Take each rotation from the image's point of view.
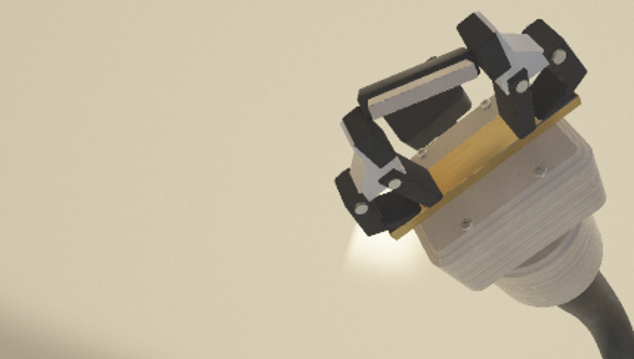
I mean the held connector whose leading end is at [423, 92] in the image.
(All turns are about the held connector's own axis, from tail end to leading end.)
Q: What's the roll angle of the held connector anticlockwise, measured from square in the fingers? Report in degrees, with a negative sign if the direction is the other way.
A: -16

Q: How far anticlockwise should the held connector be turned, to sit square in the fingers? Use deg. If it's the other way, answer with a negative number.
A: 16
